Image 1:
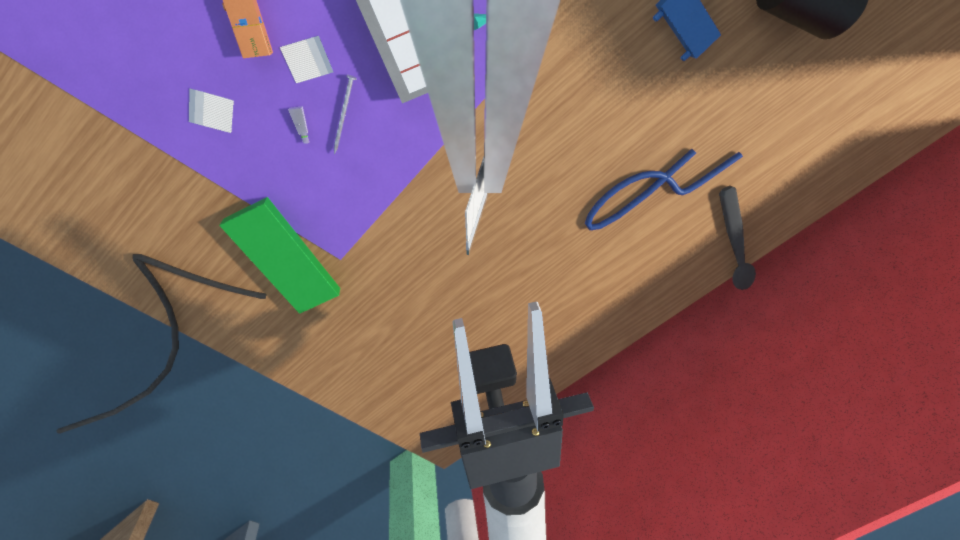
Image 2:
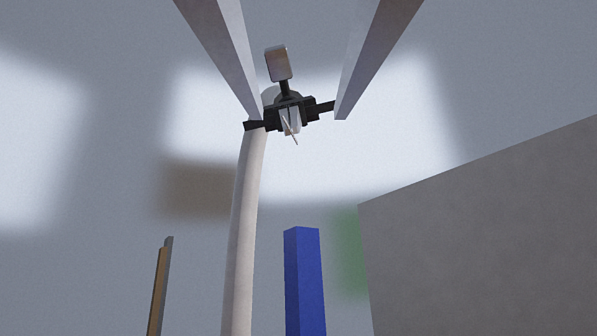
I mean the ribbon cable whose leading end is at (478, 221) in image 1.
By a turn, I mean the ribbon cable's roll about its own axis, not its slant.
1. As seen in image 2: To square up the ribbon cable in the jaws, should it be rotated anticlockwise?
no
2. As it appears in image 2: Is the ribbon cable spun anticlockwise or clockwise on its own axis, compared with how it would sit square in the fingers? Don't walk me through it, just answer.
anticlockwise
